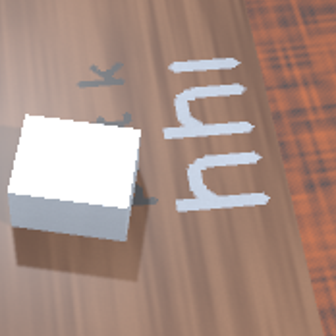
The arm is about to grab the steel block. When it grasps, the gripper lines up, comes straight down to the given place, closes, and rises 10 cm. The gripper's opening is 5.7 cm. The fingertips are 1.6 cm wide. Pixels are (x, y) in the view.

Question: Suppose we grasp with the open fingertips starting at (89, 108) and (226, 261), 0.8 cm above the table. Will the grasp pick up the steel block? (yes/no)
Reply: no
